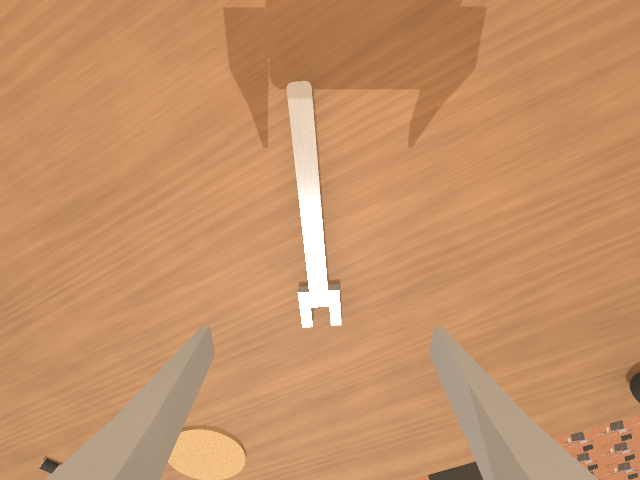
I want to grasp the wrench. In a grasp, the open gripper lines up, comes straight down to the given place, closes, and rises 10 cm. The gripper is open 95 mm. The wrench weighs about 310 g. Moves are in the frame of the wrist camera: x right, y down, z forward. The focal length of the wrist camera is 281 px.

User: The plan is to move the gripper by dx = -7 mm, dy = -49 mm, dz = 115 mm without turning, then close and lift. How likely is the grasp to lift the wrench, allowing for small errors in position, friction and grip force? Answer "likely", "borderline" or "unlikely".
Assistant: likely

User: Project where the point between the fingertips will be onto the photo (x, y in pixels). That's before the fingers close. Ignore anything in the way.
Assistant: (312, 233)

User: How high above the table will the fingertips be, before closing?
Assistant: 5 mm
